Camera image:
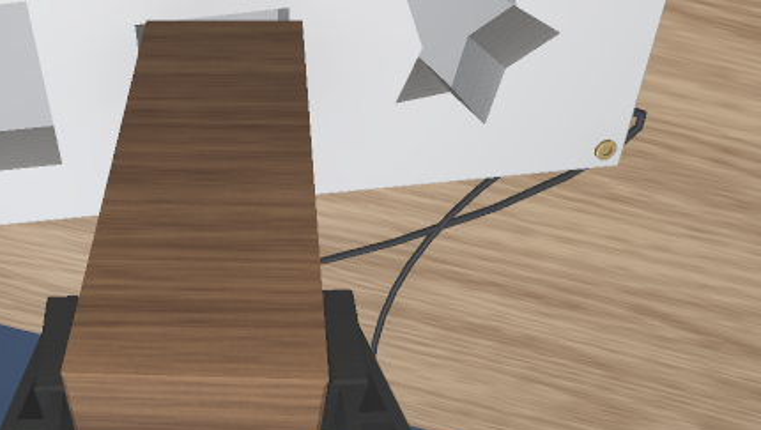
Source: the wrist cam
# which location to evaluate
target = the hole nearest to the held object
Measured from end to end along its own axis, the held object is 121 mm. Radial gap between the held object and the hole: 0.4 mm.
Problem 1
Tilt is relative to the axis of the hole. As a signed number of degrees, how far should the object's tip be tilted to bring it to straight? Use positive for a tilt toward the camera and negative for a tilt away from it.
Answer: -9.3°
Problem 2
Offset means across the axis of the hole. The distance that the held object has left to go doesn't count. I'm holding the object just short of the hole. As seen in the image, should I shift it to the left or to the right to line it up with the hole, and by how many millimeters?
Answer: To the left, 2.1 mm
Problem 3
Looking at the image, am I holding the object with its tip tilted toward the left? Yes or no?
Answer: No
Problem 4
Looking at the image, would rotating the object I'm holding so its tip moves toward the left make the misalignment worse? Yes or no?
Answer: No
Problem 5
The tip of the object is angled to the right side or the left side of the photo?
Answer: It is angled to the right side.
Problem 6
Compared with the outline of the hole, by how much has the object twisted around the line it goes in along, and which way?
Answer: Clockwise, 4.3°.
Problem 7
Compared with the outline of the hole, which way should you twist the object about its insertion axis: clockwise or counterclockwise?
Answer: Twist it counterclockwise.
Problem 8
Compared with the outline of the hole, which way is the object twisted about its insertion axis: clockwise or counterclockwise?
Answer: It's twisted clockwise.
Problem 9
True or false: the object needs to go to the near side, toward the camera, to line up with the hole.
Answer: False
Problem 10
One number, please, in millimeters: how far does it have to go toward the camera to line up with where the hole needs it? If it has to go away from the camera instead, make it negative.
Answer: -0.8 mm
